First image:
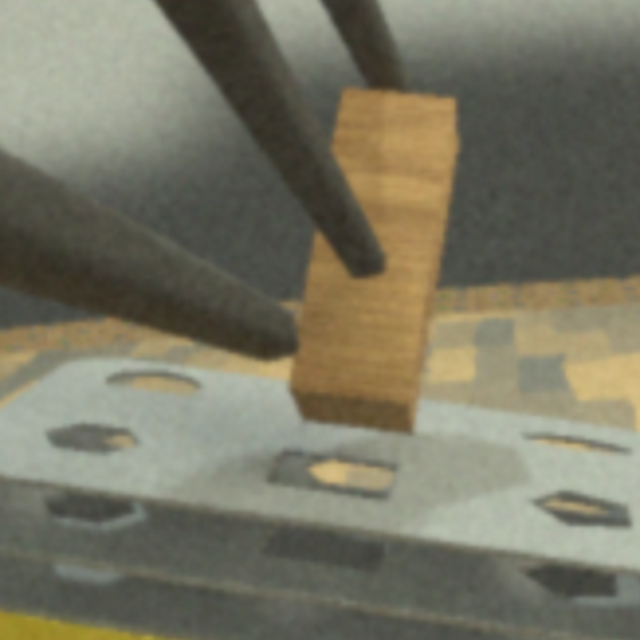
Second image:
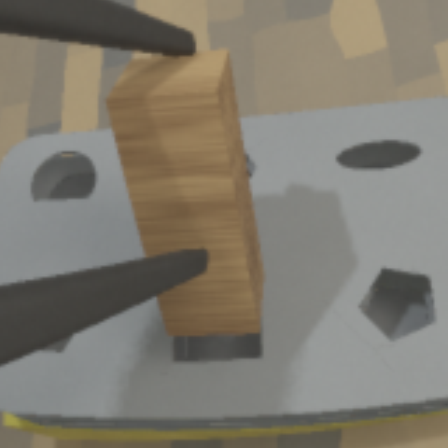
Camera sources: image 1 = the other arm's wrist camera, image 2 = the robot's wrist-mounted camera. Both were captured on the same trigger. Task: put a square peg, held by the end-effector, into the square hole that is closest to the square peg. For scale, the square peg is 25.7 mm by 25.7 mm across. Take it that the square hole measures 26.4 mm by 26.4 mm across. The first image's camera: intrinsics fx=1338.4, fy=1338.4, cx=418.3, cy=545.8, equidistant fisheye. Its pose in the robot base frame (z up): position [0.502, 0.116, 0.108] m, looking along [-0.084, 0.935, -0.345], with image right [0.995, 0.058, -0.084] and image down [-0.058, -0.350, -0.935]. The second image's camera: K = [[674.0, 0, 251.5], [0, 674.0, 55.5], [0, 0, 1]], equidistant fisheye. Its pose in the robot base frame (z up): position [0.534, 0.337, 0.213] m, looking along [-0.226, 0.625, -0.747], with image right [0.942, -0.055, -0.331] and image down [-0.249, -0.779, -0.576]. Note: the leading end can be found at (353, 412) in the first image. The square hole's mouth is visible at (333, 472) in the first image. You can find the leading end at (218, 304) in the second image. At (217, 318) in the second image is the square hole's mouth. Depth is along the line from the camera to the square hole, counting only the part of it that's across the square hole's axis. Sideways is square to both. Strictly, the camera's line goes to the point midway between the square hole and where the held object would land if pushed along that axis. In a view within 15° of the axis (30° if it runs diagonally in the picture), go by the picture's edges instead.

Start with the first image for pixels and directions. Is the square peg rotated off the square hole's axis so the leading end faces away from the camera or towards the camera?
towards

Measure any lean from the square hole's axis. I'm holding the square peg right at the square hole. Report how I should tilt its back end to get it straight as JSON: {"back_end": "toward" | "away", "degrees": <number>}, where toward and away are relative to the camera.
{"back_end": "toward", "degrees": 31}

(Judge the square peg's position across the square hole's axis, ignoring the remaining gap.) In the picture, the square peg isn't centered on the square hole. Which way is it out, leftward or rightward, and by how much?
Rightward, 2.8 mm

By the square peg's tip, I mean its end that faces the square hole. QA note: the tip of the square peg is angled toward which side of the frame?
Left

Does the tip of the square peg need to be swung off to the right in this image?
Yes.

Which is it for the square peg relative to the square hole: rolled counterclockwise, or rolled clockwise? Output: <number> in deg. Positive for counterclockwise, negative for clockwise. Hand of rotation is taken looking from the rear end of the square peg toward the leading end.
-2

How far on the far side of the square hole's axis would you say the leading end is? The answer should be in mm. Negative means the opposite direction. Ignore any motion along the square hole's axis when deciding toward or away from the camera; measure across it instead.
-0.2

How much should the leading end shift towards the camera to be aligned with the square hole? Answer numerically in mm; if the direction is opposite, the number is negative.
-0.2
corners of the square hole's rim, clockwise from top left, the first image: (285, 447), (398, 463), (386, 500), (264, 482)
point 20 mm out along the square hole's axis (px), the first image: (343, 385)
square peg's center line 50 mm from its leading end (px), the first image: (387, 205)
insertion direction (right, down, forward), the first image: [-0.13, 0.92, 0.36]
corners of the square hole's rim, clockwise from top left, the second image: (175, 281), (258, 276), (261, 357), (174, 360)
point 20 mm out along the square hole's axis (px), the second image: (204, 299)
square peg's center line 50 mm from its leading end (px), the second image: (186, 156)
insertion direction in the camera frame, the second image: [0.13, 0.61, 0.78]
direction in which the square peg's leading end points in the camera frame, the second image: [0.13, 0.93, 0.35]
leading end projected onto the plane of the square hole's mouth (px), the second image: (226, 317)
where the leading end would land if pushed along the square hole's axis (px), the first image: (346, 474)
